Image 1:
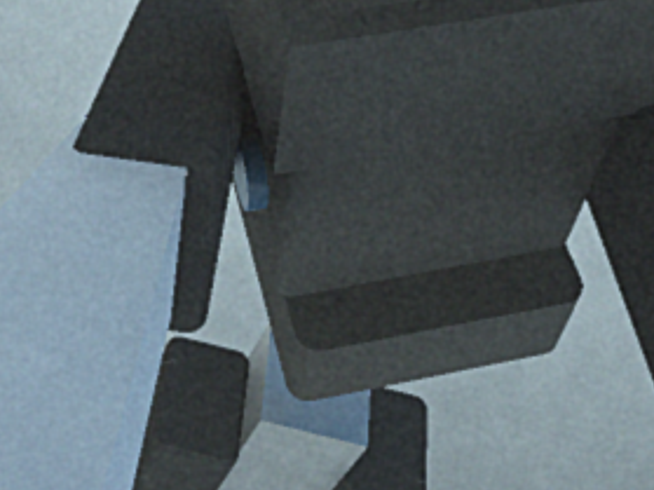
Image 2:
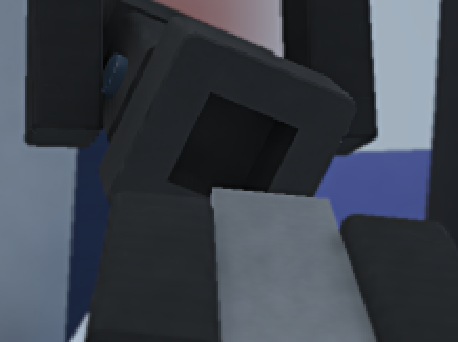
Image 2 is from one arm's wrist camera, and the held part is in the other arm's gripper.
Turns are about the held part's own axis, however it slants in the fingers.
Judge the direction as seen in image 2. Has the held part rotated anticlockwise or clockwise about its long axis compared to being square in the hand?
Clockwise
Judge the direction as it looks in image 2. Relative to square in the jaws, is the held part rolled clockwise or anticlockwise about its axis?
Clockwise
